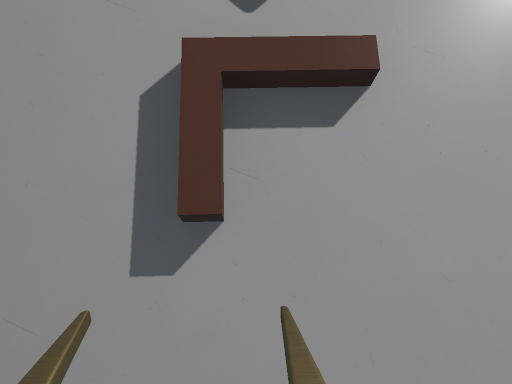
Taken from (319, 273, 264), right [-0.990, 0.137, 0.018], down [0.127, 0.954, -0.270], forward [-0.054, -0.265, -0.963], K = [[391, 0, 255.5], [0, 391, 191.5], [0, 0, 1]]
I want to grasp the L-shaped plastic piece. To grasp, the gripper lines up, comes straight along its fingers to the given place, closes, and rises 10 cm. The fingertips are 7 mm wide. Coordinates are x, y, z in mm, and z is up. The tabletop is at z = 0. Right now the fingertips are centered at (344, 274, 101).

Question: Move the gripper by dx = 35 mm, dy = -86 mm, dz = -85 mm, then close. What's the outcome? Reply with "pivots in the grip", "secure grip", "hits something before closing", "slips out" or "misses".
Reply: hits something before closing

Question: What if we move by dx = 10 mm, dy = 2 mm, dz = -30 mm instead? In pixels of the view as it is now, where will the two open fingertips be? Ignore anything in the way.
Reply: (94, 321) and (255, 317)

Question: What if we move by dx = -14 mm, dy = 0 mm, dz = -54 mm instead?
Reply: (156, 308) and (297, 305)

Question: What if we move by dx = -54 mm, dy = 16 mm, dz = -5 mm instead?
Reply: (232, 337) and (416, 332)

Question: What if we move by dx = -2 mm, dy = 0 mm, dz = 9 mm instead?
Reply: (86, 315) and (287, 311)
